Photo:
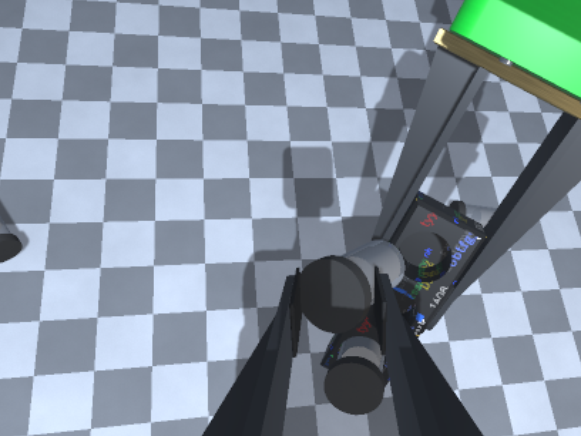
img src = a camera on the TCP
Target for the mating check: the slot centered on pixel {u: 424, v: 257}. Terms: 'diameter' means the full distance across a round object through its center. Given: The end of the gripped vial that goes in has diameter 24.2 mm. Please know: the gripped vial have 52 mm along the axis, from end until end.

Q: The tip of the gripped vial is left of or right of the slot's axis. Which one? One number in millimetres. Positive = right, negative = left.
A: -19.6

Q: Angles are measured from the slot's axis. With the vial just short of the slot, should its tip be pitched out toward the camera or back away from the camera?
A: Out toward the camera

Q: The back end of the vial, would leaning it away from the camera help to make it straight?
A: Yes

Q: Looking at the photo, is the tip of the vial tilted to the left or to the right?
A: To the right.

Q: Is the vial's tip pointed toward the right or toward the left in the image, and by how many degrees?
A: Toward the right, 17°

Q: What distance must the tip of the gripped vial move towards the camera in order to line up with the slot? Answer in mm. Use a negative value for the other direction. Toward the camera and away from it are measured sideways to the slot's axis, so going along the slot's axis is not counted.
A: 3.2

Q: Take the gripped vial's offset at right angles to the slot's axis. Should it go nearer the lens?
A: Yes
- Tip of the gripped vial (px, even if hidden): (381, 264)
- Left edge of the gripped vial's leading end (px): (360, 259)
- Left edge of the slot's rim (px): (397, 253)
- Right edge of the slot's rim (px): (451, 261)
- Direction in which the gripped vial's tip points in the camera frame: [0.47, -0.23, 0.85]
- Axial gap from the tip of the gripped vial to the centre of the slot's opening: 9.7 mm
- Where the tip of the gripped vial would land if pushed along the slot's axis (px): (382, 258)
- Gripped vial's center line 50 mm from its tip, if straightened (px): (368, 309)
